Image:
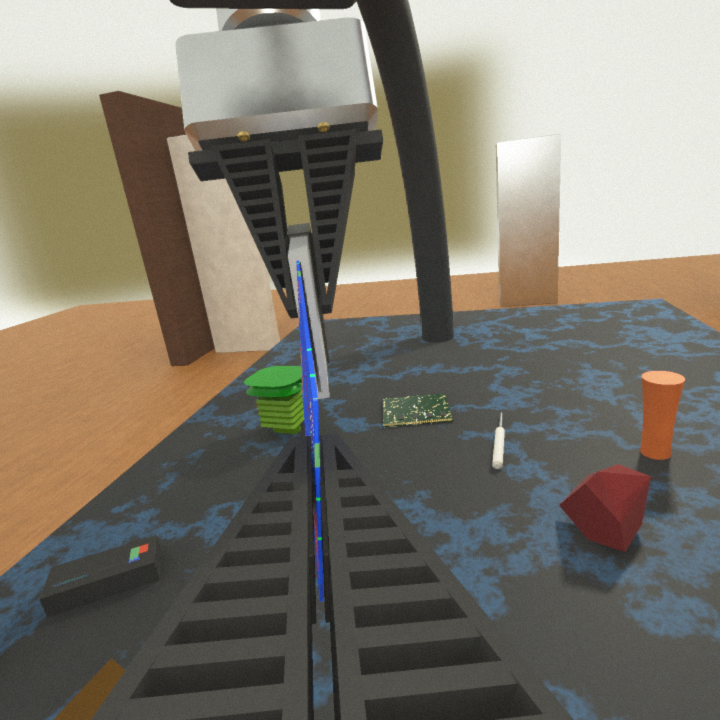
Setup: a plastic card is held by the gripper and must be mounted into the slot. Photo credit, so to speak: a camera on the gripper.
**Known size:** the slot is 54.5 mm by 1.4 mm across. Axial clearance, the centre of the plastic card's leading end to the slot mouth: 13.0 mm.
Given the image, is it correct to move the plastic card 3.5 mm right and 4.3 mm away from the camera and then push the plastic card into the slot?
No. Swing the plastic card's back end 3 deg left and 3 deg towards the camera, pivoting on its tip. Twist it 7 deg counterclockwise, as seen from its back end. Then make that move, and push it straight in.
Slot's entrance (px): (310, 331)
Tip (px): (300, 334)
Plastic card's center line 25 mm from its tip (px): (304, 367)
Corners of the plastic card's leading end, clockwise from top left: (296, 264), (299, 264), (304, 394), (302, 394)
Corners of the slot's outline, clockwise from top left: (297, 265), (301, 265), (321, 390), (318, 390)
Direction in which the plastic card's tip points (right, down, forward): [-0.15, -0.46, 0.87]
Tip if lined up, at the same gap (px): (310, 345)
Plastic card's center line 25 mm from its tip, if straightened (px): (300, 364)
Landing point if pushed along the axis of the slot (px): (301, 321)
